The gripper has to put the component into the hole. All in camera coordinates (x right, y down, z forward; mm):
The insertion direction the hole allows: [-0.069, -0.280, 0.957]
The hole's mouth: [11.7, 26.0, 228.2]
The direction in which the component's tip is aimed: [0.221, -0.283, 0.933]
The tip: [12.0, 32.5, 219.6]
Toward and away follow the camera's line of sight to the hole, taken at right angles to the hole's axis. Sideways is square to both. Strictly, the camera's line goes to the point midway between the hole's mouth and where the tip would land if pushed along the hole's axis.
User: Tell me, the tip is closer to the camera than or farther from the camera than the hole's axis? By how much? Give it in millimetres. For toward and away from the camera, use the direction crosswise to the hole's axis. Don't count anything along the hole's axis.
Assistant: Farther, 4 mm

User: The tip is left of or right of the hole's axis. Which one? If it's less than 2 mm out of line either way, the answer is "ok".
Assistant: ok

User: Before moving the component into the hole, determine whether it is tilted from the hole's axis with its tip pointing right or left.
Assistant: Right
